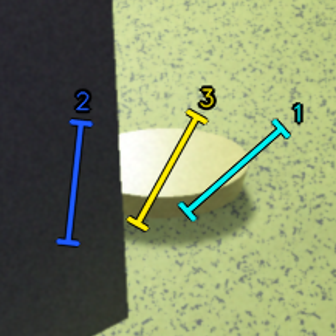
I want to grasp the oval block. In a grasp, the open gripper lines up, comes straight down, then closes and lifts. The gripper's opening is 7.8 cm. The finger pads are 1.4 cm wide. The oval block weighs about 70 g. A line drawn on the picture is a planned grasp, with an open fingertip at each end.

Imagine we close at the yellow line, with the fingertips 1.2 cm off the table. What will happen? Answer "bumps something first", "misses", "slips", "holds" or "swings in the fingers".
holds
